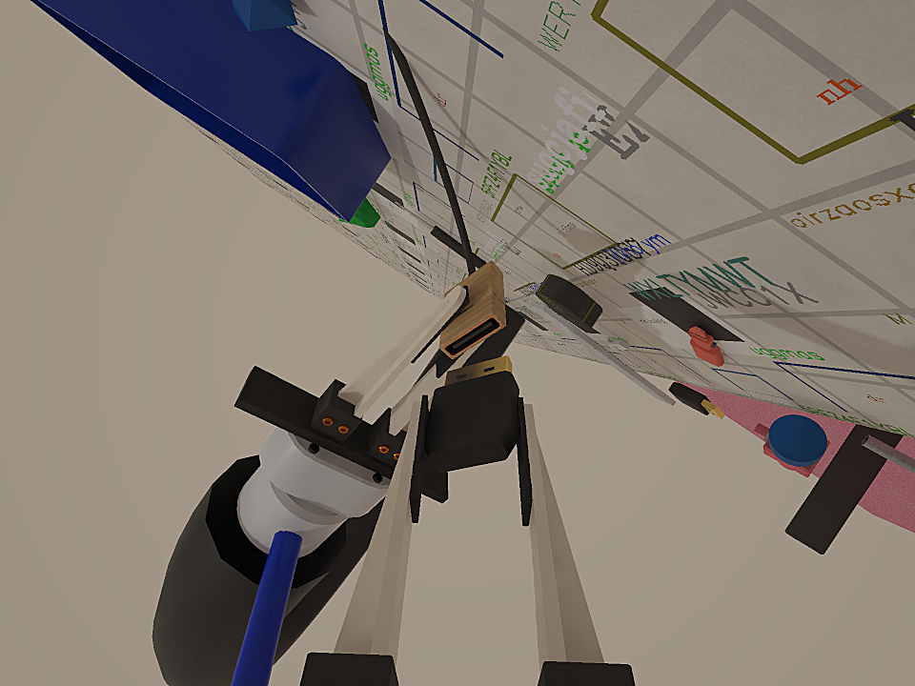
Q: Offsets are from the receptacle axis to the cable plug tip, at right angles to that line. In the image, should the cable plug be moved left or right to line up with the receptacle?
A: Left
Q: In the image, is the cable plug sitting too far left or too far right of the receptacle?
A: Right
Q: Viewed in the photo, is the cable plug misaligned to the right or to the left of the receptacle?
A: Right
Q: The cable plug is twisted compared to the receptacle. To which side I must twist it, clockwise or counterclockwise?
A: Counterclockwise
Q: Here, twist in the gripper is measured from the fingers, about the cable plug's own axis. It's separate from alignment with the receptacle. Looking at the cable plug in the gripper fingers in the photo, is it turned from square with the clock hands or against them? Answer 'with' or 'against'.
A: against
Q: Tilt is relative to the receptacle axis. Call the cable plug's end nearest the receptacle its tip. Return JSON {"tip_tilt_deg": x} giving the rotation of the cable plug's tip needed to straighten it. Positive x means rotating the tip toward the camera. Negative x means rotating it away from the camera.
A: {"tip_tilt_deg": 3}
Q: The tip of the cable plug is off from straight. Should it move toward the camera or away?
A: toward
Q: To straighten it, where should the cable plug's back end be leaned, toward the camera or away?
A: It should be leaned away from the camera.
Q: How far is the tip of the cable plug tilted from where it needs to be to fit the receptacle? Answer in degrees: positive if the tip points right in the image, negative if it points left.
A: +5°
